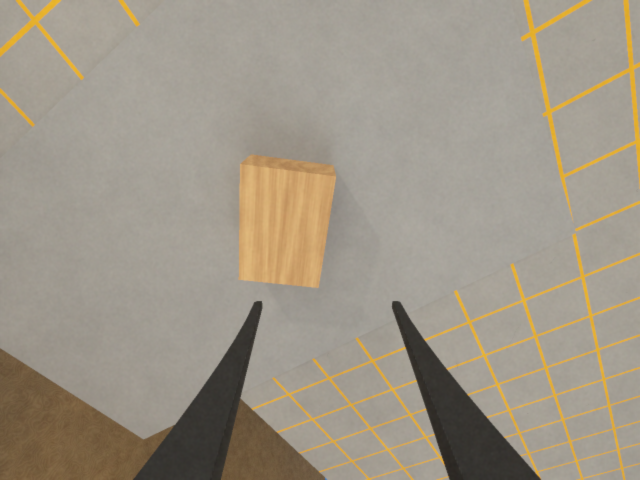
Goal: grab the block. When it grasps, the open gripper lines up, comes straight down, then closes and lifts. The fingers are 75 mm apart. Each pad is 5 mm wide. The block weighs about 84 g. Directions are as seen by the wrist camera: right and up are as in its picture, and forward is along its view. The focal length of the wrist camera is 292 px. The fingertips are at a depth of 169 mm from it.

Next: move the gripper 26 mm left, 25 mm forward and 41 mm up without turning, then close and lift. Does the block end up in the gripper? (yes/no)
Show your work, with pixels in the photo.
Open fingertips: (231, 233) and (344, 233)
Their height above the table: 25 mm
Way in: clear.
The fingers overlap it by 6 mm from their tips.
Width at the pads: 56 mm
Once gripped, the pads press on it about 5° from head-on.
Weight: about 84 g
Center of mass: (285, 222), 4 mm horizontally from the middle of where it's gripped
The pads can hold that.
Answer: yes
